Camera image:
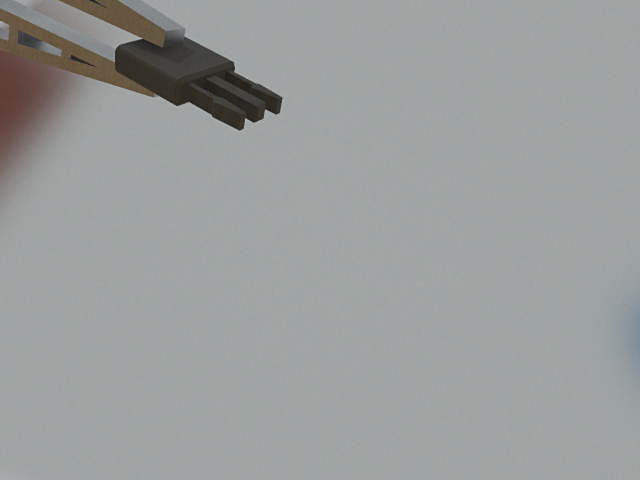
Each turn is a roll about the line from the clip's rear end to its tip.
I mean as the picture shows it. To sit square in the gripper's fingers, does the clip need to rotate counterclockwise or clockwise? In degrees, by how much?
10° clockwise

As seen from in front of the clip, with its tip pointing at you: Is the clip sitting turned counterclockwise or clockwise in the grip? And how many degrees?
10° counterclockwise

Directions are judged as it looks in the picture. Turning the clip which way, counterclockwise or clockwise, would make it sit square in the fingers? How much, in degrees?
10° clockwise

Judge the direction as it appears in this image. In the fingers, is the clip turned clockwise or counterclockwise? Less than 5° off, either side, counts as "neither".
Counterclockwise
